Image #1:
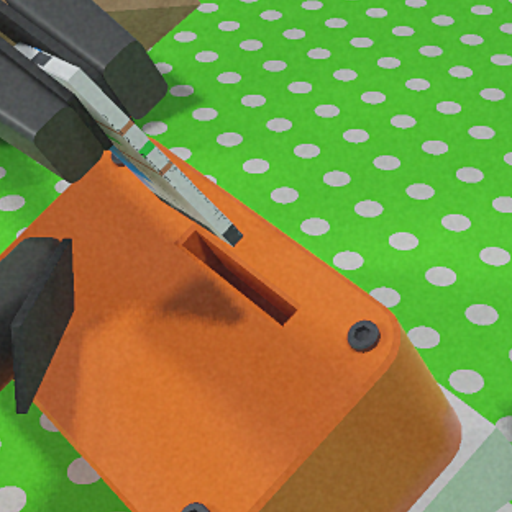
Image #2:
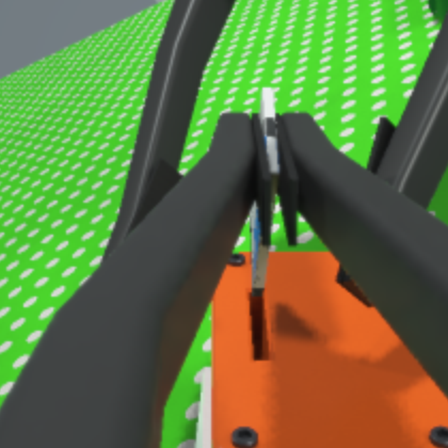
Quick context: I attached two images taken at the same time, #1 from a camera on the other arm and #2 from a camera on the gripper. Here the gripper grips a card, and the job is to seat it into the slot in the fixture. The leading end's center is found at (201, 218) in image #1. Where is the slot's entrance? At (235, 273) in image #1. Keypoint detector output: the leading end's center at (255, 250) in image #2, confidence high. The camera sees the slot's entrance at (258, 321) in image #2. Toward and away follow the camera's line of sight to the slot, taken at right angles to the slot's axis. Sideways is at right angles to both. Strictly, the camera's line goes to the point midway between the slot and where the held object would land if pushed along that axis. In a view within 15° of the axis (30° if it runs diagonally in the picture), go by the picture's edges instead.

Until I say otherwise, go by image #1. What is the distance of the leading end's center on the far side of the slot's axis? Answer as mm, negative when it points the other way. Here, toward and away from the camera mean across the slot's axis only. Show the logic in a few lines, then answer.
Image #1: leading end at (201, 218), slot at (235, 273)
Image #2: leading end at (255, 250), slot at (258, 321)
Let g be the gap along the axis, d the offset away from image #1's camera, and s the offset to the right in image #1
s ≈ 1.2 mm
In image #1 it looks 9.0 mm out along the axis: 0.64 g + 0.77 d = 9.0
In image #2 it looks 14.0 mm out along the axis: 0.84 g - 0.54 d + 0.06 s = 14.0
Solving: g = 15.7 mm, d = -1.4 mm
Answer: -1.4

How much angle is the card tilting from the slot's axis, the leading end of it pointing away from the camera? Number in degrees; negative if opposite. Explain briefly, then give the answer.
Leading end at (201, 218)
30 mm back along its center line: (52, 69)
If it were straight, that would be at (93, 83)
The difference has a component of 46.9 px further from the camera
At about 5.08 px/mm, that's 46.9 / 5.08 = 9.2 mm
Its back end leans asin(9.2 / 30) = 18° that way, so its leading end points nearer to the camera
Answer: -18

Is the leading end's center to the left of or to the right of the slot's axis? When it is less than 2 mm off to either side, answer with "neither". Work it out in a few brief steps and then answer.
Leading end at (201, 218), slot at (235, 273)
Gap along the axis ≈ 15.7 mm
Pushed straight in, it lands at (245, 274)
Its miss has a component of 8.0 px to the right
Scale that way ≈ 6.68 px/mm
Offset = 8.0 / 6.68 = 1.2 mm
Answer: neither

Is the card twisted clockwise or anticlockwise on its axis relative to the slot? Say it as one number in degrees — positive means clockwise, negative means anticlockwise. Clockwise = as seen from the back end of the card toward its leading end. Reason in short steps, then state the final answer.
Across its leading end, its midline runs from (196, 223) to (206, 212)
Matched to the slot, that would run from (196, 223) to (206, 212)
So it's rolled about 0°
Answer: 0

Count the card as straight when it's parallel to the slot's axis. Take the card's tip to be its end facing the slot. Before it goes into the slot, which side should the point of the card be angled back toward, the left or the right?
It should be angled back toward the left.

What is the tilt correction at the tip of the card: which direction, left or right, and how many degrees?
Left, 6°
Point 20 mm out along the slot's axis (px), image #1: (176, 200)
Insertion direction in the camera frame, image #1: [0.38, 0.53, 0.76]
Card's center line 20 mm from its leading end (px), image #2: (264, 176)
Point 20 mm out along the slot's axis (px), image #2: (261, 234)
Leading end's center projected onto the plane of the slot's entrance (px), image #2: (254, 317)
